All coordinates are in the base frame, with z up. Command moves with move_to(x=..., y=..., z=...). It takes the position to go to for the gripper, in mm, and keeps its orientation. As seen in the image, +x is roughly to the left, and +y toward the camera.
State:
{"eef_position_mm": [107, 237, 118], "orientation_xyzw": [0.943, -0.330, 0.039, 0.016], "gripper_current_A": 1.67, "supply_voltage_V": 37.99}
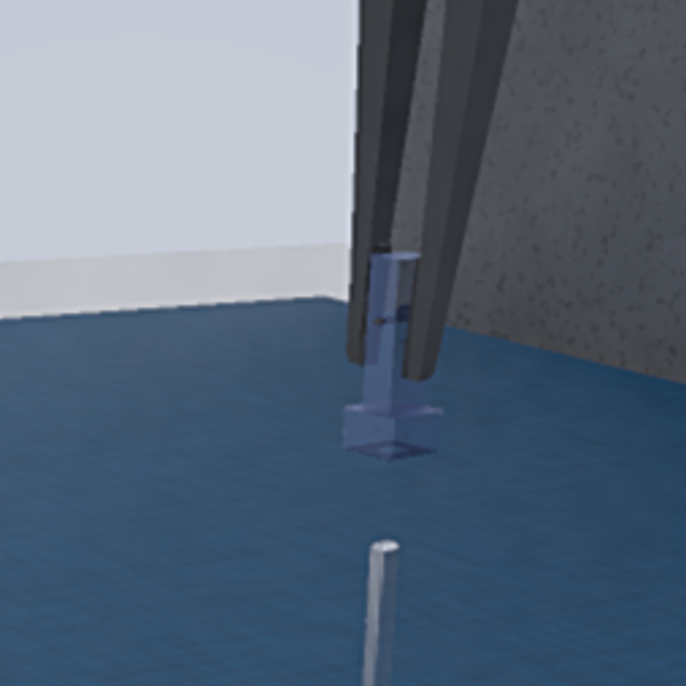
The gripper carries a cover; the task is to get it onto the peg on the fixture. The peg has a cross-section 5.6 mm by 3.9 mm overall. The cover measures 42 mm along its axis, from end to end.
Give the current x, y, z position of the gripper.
[107, 237, 118]
